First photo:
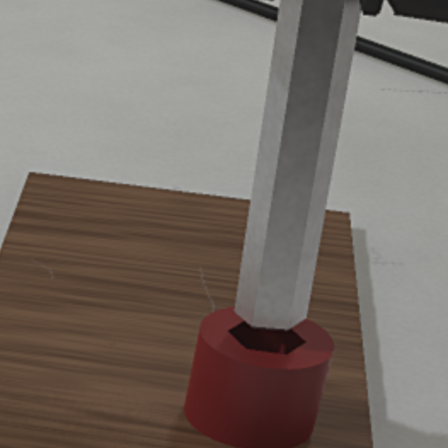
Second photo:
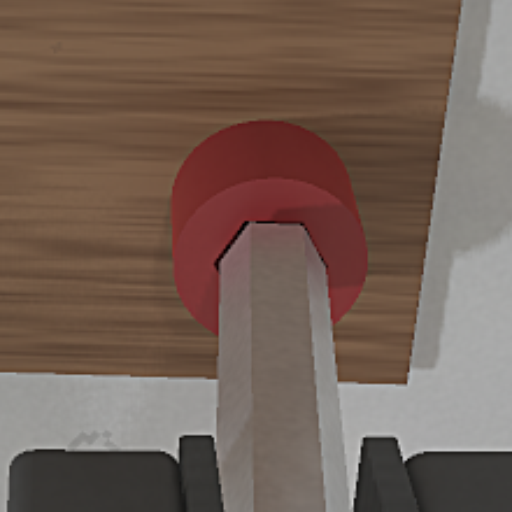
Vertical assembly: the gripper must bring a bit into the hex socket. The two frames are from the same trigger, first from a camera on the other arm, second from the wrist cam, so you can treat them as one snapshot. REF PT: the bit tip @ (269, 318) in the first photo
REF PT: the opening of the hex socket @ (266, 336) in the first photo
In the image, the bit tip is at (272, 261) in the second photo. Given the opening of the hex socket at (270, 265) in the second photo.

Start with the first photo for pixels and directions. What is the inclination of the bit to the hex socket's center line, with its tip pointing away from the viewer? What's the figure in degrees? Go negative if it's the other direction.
-1
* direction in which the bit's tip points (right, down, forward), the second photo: [0.09, -0.47, 0.88]
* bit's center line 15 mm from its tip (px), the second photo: (277, 372)
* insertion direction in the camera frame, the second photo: [0.03, -0.50, 0.87]
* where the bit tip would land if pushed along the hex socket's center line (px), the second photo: (271, 251)
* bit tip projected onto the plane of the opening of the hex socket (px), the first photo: (266, 331)
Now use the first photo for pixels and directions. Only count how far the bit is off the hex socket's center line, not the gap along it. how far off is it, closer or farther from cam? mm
farther, 1.2 mm
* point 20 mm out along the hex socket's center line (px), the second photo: (293, 424)
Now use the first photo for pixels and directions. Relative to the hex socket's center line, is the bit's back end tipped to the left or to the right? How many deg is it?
3° left
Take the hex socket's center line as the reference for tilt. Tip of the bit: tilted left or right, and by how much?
Right by 3°
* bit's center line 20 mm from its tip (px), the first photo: (299, 133)
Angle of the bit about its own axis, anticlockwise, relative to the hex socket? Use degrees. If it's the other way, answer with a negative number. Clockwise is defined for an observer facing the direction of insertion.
0
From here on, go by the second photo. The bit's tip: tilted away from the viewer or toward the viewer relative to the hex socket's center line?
away
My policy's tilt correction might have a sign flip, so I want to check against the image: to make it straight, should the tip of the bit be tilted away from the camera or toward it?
The tip should be tilted toward the camera.
